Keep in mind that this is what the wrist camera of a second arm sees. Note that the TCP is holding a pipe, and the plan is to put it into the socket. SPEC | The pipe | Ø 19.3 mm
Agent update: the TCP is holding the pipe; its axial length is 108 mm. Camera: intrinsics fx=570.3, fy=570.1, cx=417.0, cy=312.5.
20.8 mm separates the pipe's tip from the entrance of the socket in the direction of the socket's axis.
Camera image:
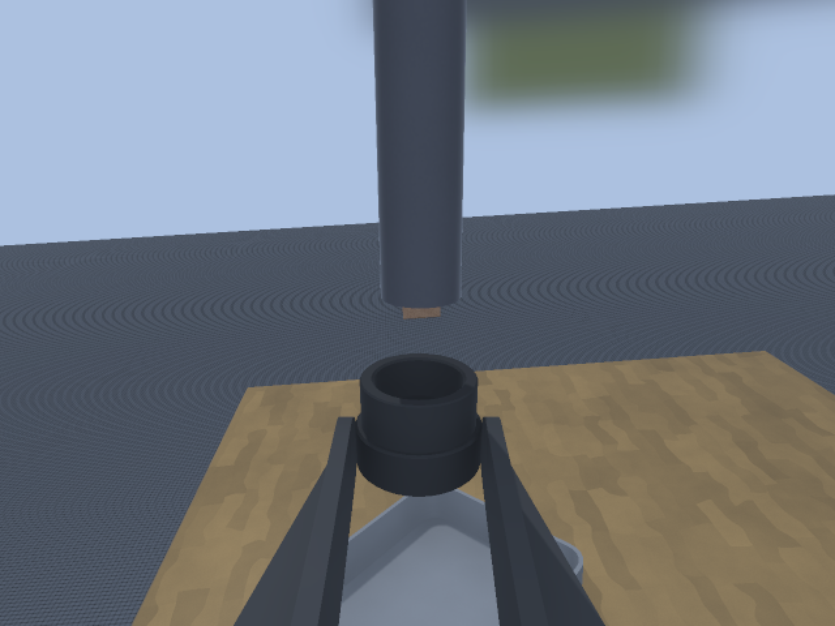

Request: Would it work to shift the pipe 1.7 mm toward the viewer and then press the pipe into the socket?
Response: Yes. It's already straight, so go ahead.
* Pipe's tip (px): (420, 295)
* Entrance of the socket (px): (418, 376)
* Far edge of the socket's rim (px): (418, 358)
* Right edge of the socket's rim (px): (463, 377)
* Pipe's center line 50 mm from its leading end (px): (419, 70)
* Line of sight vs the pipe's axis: 73°
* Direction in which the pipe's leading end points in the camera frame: [0.01, 0.95, 0.32]
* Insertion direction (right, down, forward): [0.00, 0.94, 0.34]
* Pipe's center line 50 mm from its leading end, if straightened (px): (421, 70)
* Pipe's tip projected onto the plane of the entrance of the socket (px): (420, 373)
